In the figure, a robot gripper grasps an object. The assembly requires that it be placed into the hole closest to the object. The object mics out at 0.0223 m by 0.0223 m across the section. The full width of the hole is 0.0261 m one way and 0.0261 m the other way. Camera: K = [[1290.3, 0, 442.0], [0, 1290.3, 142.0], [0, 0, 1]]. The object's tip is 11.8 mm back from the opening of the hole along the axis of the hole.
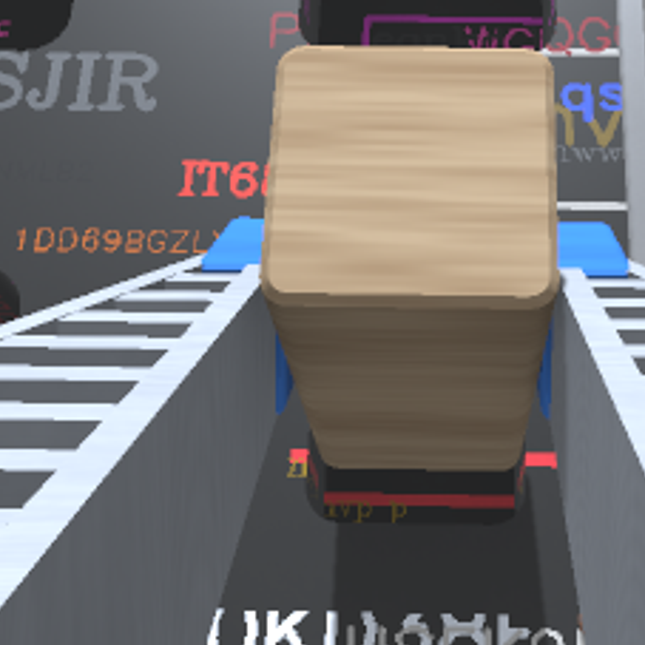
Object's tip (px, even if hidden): [421, 372]
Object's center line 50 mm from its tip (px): [413, 187]
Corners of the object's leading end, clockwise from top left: [335, 285], [512, 288], [513, 465], [325, 462]
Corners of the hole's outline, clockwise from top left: [316, 310], [523, 313], [526, 525], [303, 521]
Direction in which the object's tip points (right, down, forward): [0.00, 0.45, 0.89]
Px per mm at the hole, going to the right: 8.2
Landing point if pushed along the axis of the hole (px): [423, 401]

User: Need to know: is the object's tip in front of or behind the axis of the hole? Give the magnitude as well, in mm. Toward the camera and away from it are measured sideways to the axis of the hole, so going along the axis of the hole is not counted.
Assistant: Behind, 1.5 mm

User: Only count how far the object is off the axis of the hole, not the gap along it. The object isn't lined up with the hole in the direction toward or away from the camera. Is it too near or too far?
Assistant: Too far

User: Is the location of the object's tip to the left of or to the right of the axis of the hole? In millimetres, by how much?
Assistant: Right, 0.8 mm

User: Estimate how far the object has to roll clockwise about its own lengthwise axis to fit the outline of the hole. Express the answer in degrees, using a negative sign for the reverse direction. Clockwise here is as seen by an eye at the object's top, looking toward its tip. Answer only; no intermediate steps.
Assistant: 0

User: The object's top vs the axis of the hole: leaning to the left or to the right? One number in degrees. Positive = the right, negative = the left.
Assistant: 0
